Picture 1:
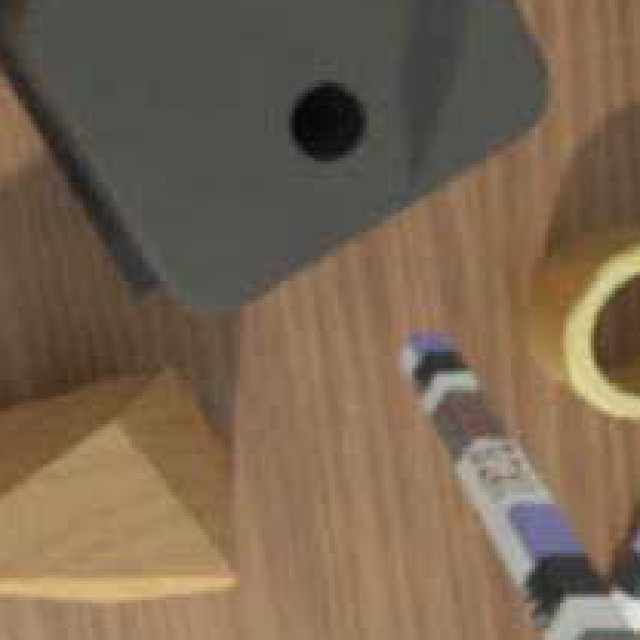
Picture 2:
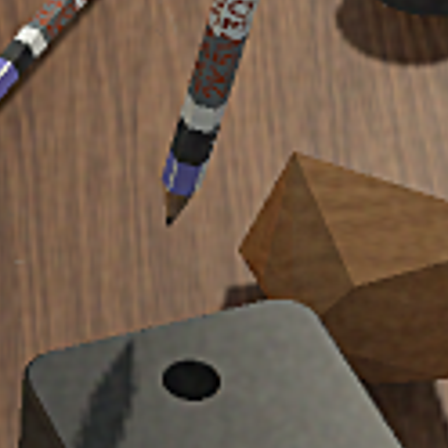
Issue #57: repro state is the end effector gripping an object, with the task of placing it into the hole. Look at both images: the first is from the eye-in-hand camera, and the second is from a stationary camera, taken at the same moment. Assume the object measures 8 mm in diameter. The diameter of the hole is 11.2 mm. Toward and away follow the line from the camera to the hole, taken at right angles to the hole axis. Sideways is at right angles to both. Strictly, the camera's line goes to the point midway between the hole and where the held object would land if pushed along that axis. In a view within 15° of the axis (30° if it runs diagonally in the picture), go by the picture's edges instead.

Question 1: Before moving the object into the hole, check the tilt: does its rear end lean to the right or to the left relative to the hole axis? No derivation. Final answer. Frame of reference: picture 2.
Right

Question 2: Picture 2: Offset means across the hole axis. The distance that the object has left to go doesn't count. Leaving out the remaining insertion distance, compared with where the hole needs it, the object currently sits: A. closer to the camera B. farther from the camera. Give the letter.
B

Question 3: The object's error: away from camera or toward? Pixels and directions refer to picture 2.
Away from the camera.

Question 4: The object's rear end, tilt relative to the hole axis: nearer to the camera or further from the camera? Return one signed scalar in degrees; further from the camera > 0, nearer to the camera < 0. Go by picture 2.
3

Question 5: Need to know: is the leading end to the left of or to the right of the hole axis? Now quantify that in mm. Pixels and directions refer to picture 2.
Left, 7.8 mm

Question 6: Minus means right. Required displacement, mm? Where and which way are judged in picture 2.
-7.8 mm
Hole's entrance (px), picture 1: (328, 121)
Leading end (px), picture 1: (414, 334)
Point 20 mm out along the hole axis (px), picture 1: (370, 139)
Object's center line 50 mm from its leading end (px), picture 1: (494, 471)
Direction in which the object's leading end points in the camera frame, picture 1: [0.08, -0.33, 0.94]
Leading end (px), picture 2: (168, 225)
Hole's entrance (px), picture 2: (191, 380)
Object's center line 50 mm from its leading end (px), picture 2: (229, 22)
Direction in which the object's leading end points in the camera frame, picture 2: [-0.17, 0.69, 0.70]
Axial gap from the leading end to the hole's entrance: 14.5 mm
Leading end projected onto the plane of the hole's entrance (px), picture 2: (162, 279)
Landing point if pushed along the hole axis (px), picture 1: (382, 310)
